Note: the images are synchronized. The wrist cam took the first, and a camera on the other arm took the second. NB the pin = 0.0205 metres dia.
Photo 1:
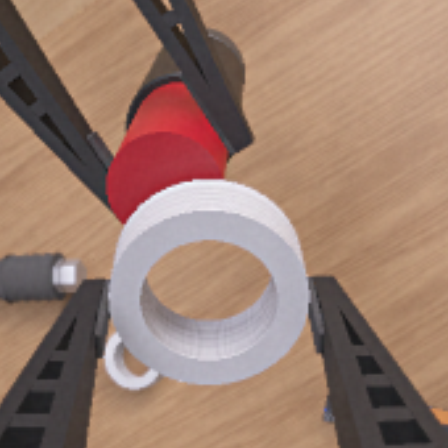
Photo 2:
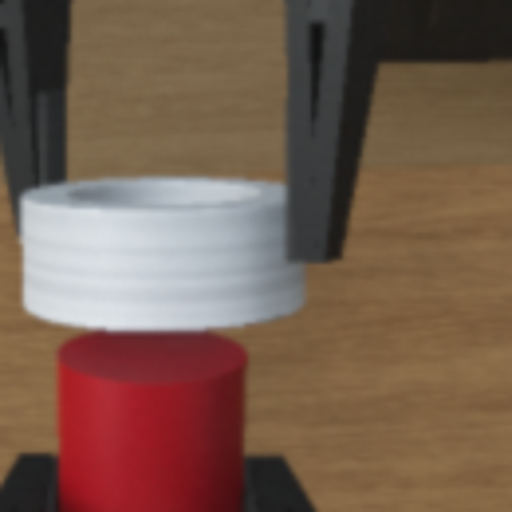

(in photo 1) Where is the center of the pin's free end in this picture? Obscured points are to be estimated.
(164, 188)
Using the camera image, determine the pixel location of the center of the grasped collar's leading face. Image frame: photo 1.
(208, 265)
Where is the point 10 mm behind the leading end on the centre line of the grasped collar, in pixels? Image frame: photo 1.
(208, 293)
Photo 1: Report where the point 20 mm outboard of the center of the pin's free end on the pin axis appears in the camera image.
(151, 233)
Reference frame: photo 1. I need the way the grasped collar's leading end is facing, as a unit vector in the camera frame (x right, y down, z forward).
[-0.08, -0.42, 0.90]
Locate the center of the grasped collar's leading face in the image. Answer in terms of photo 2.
(164, 301)
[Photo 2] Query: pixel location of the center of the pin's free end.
(152, 352)
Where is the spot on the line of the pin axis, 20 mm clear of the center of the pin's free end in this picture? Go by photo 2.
(154, 168)
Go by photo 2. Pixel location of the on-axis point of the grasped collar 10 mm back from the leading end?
(164, 217)
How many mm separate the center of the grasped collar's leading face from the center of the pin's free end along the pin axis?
1.3 mm
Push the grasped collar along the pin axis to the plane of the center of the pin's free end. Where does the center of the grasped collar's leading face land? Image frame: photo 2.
(164, 312)
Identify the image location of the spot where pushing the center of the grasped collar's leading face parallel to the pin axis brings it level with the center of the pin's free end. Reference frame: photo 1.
(208, 262)
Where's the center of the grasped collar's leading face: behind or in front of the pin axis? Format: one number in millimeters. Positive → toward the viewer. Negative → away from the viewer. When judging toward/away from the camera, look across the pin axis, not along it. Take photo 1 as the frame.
-12.3
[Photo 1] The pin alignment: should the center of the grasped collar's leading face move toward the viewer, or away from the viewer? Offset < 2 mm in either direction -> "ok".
Toward
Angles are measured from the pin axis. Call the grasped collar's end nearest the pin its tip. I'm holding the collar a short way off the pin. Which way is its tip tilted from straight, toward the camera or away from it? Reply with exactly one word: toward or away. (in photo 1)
toward
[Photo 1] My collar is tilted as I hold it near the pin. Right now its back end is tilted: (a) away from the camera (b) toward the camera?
a
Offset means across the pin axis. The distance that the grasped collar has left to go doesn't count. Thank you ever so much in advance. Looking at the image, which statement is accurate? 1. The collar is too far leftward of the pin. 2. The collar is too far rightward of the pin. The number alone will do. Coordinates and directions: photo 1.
2
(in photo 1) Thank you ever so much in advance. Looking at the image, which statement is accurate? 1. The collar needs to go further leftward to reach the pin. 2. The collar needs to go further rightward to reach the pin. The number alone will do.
1
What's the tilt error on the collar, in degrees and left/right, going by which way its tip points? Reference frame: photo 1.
3.8° left
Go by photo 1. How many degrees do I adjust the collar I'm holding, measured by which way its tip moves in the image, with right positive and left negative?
3.8°
